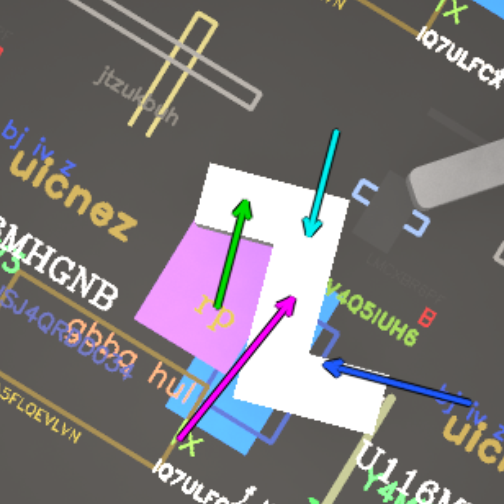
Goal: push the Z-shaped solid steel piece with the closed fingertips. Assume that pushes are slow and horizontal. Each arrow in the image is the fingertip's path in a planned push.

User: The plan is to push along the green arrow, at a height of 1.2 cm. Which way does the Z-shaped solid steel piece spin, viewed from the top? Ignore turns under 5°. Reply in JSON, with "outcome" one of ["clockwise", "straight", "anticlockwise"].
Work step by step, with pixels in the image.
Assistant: The push goes from (217, 306) to (245, 202).
In the image, it goes mostly up.
The center of mass is at (290, 299).
The push's line passes left of the center of mass.
Pushing up, left of the center of mass, turns it clockwise.
Answer: {"outcome": "clockwise"}
